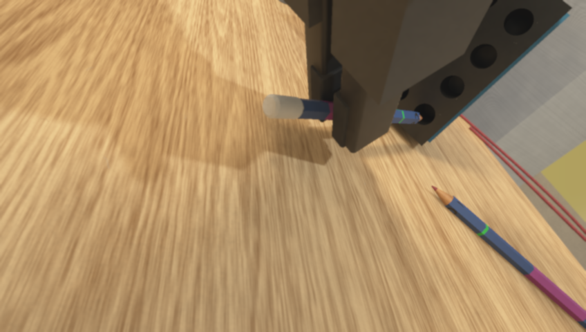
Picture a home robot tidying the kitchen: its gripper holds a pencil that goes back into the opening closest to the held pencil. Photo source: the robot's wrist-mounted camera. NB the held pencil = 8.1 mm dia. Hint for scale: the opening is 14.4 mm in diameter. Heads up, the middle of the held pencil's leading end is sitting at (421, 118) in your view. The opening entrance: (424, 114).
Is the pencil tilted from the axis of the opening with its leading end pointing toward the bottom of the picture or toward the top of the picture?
Down

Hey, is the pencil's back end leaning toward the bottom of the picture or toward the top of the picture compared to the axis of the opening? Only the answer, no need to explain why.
Up

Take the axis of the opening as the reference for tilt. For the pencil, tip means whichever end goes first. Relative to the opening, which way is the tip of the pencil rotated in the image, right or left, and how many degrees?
Right, 9 degrees

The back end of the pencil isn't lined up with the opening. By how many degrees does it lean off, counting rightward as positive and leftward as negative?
-9°

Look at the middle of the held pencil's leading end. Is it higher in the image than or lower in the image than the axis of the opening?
Lower
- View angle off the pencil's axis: 20 degrees
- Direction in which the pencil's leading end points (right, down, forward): [0.63, -0.08, 0.77]

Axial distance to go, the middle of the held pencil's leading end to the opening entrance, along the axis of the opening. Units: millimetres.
Hard to tell from nearly end-on: roughly 0 to 25 mm. A side view would settle it.
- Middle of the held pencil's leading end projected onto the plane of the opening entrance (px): (424, 116)
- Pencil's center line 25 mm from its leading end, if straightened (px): (413, 124)
